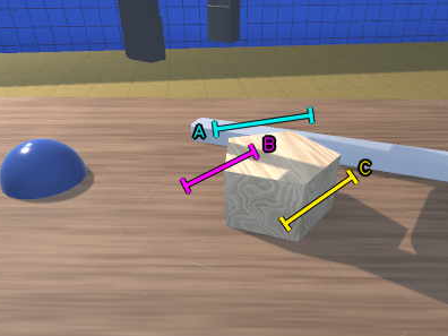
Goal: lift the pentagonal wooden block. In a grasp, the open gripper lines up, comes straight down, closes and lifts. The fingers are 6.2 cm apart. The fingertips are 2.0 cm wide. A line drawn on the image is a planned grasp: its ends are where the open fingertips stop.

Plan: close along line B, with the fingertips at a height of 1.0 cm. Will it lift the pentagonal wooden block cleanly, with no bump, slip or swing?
No
